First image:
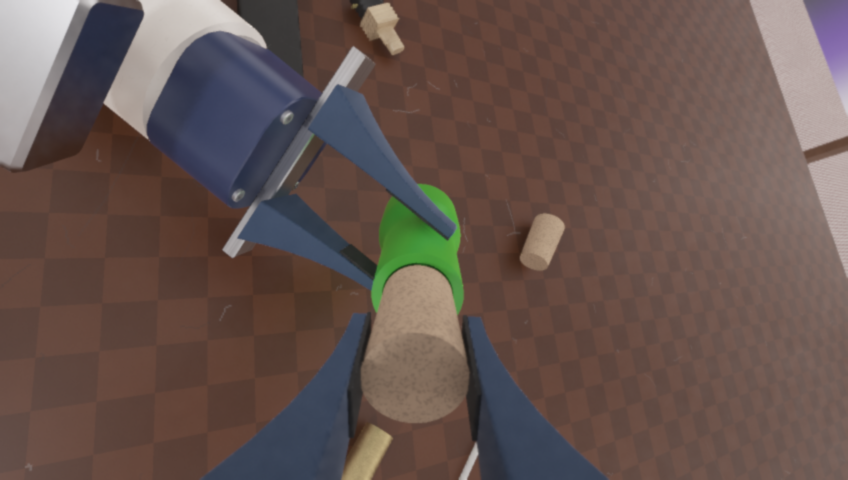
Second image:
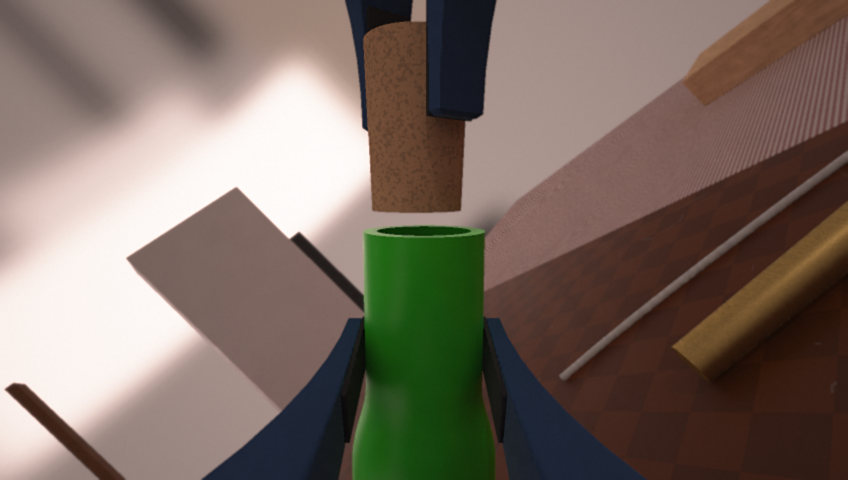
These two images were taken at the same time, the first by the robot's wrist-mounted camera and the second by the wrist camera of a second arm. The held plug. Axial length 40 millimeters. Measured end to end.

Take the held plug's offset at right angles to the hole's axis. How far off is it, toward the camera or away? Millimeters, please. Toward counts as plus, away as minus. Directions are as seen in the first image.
+2.2 mm
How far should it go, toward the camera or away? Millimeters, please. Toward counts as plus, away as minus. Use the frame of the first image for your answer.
-2.2 mm
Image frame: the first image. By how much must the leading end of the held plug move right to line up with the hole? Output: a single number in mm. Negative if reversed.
0.0
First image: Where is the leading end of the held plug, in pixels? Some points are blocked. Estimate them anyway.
(417, 297)
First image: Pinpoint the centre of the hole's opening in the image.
(417, 295)
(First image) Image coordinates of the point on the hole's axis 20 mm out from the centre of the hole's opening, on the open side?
(416, 328)
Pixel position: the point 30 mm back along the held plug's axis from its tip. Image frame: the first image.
(415, 354)
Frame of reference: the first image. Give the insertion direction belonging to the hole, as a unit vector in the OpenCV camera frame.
[0.00, -0.34, 0.94]
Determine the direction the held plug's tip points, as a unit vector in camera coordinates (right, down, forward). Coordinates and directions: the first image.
[0.00, -0.34, 0.94]
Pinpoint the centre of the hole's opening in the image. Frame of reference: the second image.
(423, 230)
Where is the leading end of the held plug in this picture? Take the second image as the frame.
(416, 210)
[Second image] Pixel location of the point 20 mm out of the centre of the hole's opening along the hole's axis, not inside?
(423, 150)
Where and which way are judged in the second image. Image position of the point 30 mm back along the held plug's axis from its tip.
(416, 85)
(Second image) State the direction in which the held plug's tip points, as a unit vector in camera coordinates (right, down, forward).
[0.00, 0.99, 0.12]
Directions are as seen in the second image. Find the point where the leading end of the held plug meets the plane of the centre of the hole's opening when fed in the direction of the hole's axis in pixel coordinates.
(416, 230)
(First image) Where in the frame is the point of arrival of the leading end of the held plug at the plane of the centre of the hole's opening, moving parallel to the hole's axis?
(417, 289)
